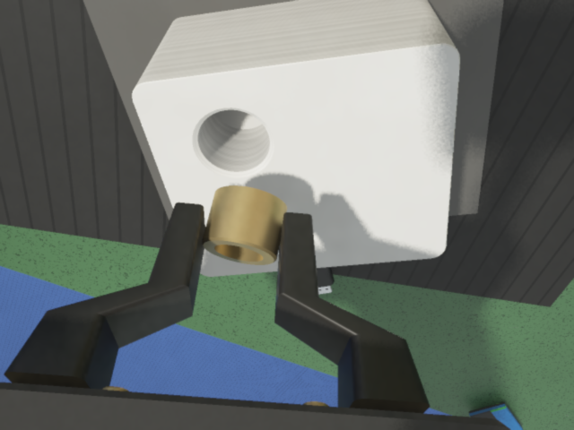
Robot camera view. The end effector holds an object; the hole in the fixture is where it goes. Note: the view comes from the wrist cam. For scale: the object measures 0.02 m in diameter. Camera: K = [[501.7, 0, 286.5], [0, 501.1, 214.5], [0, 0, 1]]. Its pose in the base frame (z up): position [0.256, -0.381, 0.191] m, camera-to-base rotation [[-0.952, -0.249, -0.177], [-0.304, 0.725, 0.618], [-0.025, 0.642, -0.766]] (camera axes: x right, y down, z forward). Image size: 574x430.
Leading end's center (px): x=250, y=202
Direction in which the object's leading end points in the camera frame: [0.19, -0.92, 0.35]
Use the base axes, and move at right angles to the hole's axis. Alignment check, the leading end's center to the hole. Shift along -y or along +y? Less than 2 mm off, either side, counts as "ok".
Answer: -y
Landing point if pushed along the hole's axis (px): x=255, y=166
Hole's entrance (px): x=233, y=144
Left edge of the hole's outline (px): x=197, y=138
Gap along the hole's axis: 16.8 mm
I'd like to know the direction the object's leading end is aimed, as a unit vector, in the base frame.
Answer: [-0.02, -0.50, -0.86]
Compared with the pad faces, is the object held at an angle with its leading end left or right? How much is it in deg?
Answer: 7.0° right
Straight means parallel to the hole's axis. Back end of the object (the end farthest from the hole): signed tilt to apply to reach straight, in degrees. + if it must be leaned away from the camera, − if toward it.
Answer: -30.0°
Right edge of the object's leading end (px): x=286, y=210
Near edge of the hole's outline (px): x=237, y=112
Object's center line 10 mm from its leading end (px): x=242, y=236
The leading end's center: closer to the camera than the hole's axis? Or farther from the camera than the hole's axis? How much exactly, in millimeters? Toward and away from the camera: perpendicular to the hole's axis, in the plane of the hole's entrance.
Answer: 6.2 mm farther
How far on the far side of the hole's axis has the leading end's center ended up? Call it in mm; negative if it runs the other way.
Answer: 6.2
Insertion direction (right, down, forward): [0.03, -0.64, 0.77]
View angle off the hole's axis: 32.8°
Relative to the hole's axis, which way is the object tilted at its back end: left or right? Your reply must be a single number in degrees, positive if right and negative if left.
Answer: -4.4
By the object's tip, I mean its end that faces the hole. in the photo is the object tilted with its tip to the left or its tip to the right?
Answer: right
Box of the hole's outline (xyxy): [197, 112, 269, 174]
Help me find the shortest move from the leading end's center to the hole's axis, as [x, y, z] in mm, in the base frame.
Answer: [8.0, -5.3, 0.0]
